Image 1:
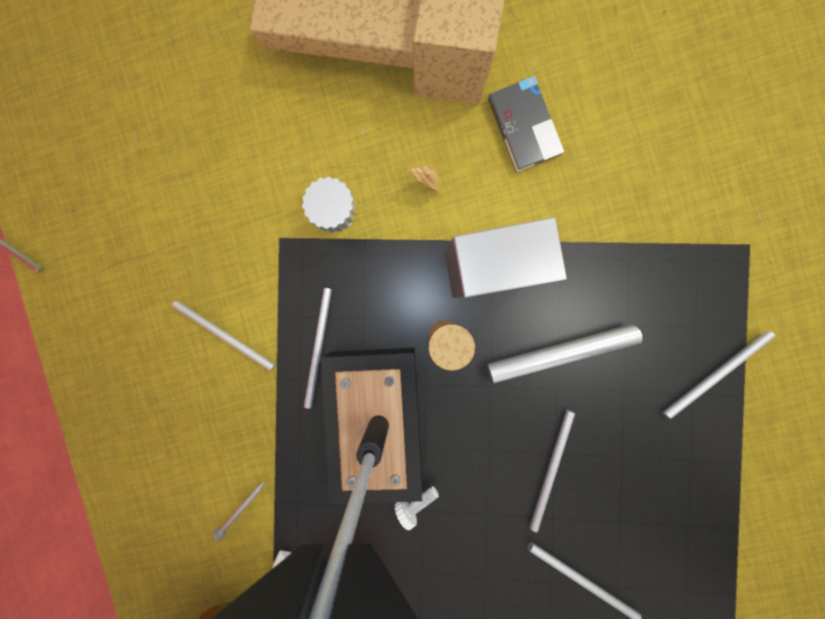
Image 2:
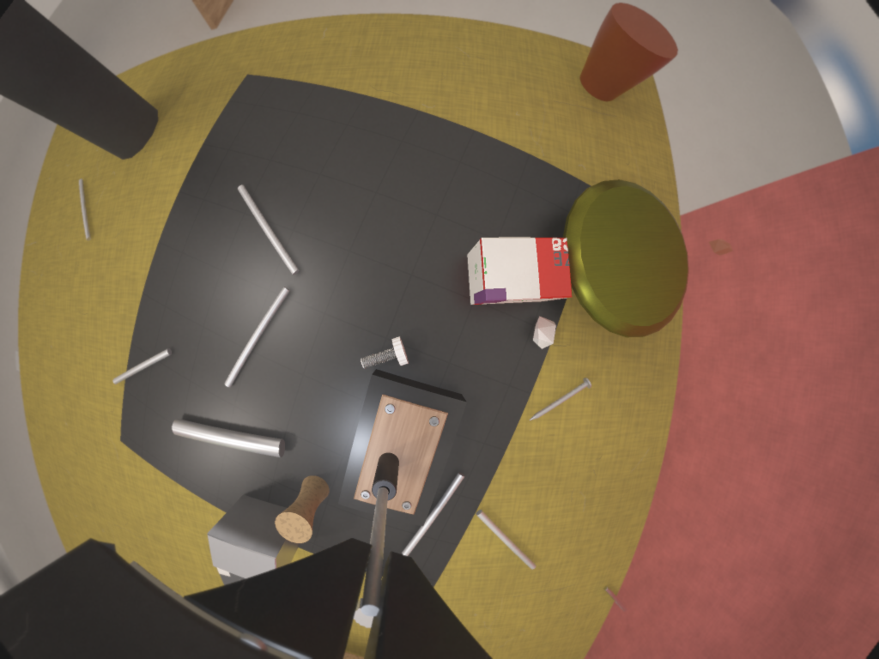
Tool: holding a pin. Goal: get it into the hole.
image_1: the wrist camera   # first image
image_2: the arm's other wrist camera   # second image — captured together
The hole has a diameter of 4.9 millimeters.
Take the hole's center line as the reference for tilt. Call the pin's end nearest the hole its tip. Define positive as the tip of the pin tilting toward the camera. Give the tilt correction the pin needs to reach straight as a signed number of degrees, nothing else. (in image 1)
-3
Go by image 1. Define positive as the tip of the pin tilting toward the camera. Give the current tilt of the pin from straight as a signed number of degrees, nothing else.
3
